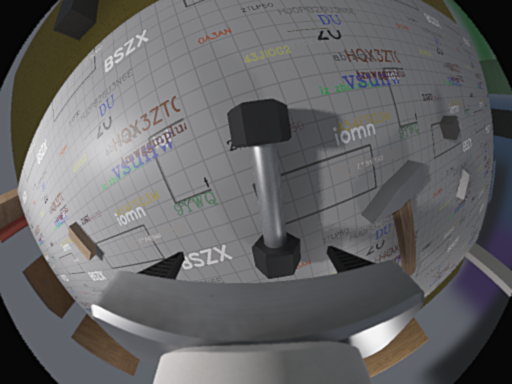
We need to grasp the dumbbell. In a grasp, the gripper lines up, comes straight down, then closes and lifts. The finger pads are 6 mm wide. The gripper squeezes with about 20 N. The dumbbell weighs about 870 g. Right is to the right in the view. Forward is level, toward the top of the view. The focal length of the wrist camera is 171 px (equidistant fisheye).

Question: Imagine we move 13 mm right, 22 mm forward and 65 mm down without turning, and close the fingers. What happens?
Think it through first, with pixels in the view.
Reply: Open fingertips: (215, 197) and (317, 193)
Their height above the table: 17 mm
Way in: clear.
The fingers overlap it by 18 mm from their tips.
Width at the pads: 24 mm
Once gripped, the pads press on it about 5° from head-on.
Weight: about 870 g
Center of mass: (270, 197), 0 mm horizontally from the middle of where it's gripped
The pads can hold that.
Answer: It's held firmly, and lifts cleanly.
